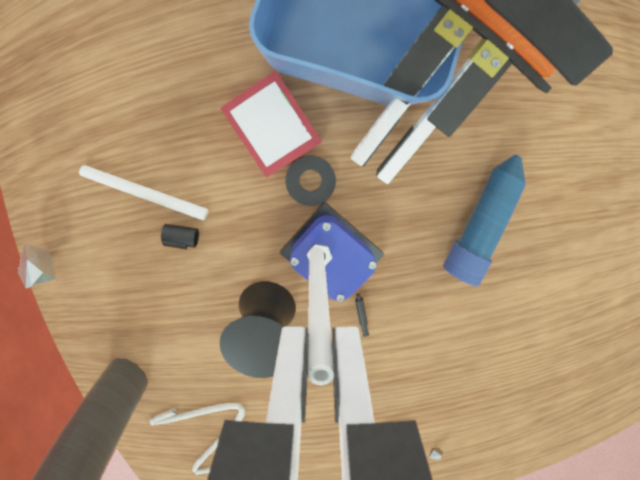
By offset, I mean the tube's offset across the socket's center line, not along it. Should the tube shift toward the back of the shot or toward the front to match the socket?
Toward the back

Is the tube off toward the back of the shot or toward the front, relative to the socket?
Toward the front

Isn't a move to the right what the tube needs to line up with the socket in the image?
Yes

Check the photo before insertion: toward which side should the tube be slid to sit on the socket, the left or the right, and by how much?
The right, 1.9 mm
